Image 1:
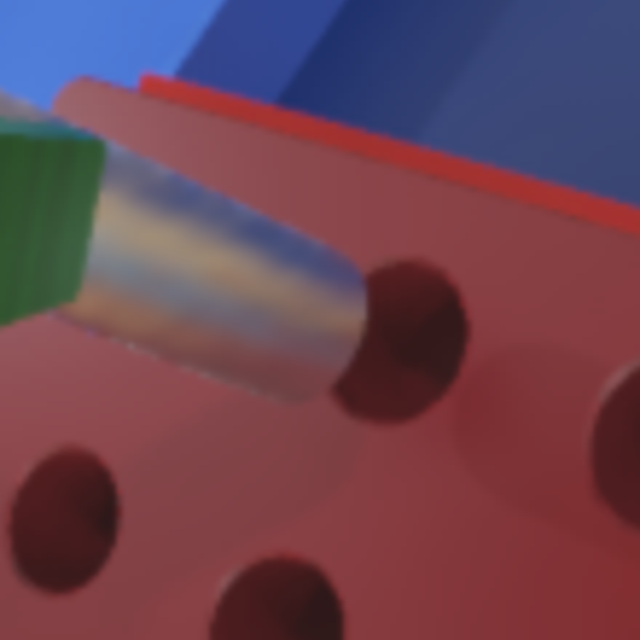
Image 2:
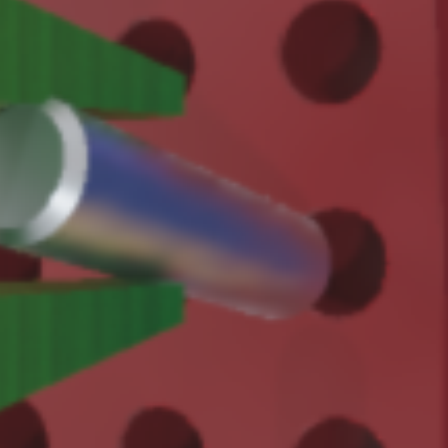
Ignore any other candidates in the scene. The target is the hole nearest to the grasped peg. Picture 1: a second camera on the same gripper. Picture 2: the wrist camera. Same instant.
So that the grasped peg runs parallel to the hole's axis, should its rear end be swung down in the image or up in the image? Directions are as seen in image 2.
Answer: Down
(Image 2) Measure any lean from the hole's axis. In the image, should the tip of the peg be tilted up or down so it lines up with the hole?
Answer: up
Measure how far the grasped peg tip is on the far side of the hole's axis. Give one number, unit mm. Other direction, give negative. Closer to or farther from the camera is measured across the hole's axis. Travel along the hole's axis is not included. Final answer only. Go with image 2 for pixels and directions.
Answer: 1.7
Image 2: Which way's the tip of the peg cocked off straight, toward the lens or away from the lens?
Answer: Away
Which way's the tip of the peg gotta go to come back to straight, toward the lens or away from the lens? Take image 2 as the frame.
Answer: Toward
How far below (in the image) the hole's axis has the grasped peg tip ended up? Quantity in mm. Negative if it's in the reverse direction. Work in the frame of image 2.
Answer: -0.2
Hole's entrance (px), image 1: [391, 340]
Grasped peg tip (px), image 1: [315, 330]
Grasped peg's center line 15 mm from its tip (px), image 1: [179, 272]
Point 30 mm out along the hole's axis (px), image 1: [183, 249]
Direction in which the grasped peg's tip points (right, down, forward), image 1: [0.75, 0.35, 0.56]
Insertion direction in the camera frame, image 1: [0.63, 0.30, 0.72]
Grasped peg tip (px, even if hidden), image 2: [284, 266]
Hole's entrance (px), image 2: [334, 262]
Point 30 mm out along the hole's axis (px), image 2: [221, 275]
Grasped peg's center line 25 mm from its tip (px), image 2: [182, 229]
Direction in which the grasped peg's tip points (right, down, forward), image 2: [0.46, 0.21, 0.87]
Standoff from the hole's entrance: 11.1 mm
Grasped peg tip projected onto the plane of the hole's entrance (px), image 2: [322, 262]
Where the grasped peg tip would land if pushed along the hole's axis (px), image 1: [384, 358]
